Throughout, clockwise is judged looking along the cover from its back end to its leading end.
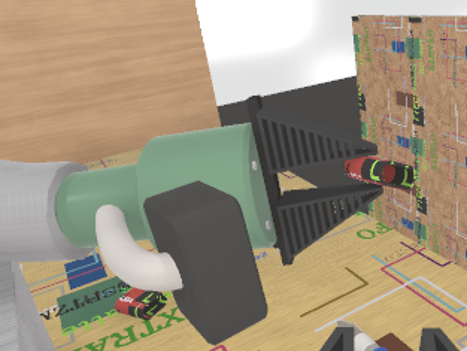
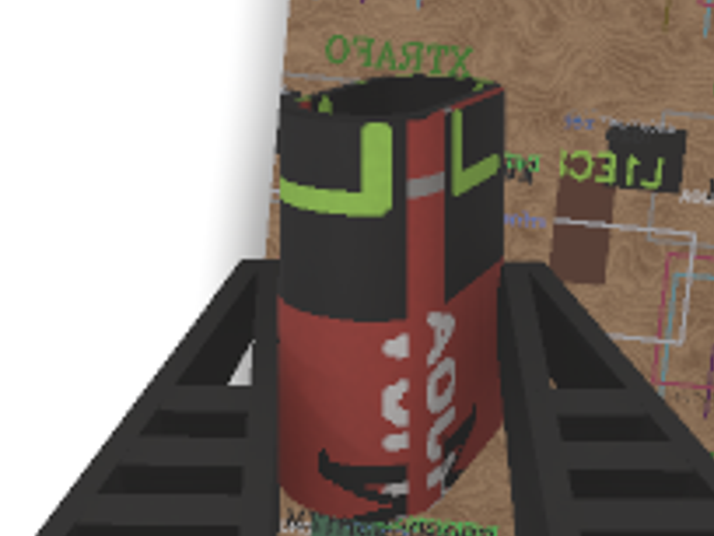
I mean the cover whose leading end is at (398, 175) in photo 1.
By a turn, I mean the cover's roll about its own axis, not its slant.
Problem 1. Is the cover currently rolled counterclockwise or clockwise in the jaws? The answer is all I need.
Counterclockwise
